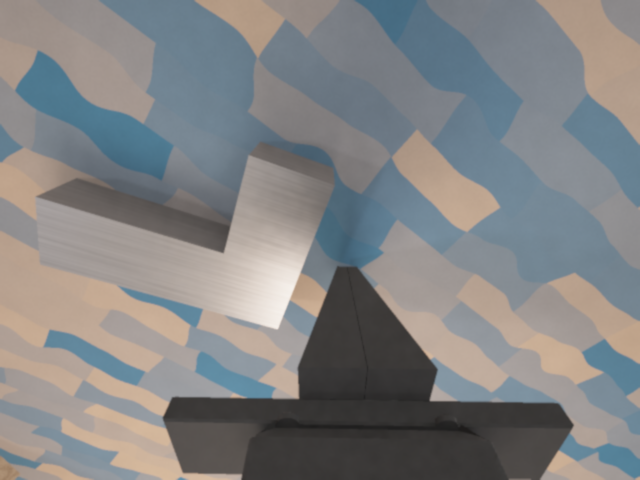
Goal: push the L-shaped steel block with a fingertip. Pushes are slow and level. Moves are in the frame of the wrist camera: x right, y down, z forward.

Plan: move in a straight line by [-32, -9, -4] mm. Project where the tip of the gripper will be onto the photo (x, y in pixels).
[269, 258]

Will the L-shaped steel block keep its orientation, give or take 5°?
Yes.

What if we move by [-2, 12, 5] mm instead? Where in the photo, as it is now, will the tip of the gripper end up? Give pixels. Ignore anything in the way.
[341, 304]

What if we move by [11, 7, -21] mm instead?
[383, 305]

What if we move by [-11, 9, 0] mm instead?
[318, 298]
